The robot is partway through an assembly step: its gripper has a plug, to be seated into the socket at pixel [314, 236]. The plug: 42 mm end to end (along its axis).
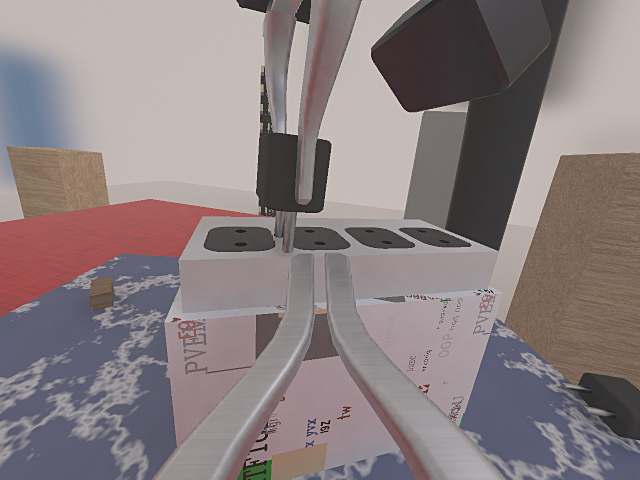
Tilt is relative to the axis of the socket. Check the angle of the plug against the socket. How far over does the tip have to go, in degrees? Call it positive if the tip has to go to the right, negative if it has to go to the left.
+2.3°

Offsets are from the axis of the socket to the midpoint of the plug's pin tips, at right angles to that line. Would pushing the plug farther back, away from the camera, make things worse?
No

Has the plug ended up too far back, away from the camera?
No

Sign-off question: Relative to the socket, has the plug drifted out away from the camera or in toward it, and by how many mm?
In toward the camera, 17.4 mm

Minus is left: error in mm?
-14.1 mm

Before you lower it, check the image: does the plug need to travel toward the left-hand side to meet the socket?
No
